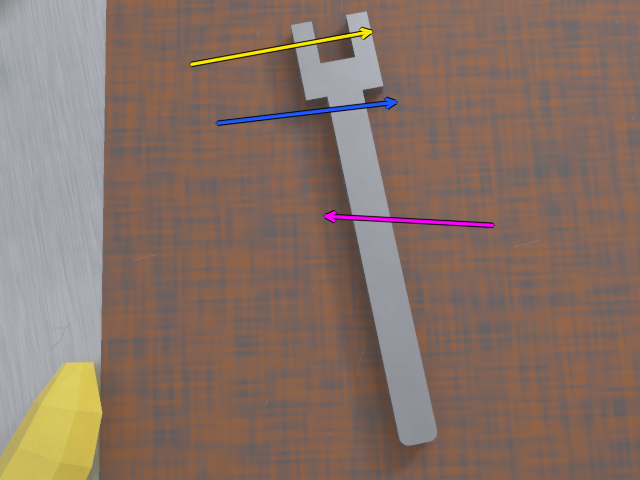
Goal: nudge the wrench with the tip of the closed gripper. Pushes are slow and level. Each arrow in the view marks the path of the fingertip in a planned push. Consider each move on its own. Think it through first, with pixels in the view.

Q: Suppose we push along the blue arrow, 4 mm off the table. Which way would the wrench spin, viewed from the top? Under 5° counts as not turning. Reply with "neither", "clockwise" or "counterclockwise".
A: Center of mass: [367, 202]
Path: [218, 123] to [394, 102]
Looking along the push, its line passes 41 mm left of the center of mass.
Pushing on the left turns it clockwise.
Answer: clockwise

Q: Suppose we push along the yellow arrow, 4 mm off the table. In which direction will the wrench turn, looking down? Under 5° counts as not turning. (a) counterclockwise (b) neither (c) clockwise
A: Center of mass: [367, 202]
Path: [191, 64] to [370, 31]
Looking along the push, its line passes 73 mm left of the center of mass.
Pushing on the left turns it clockwise.
Answer: c
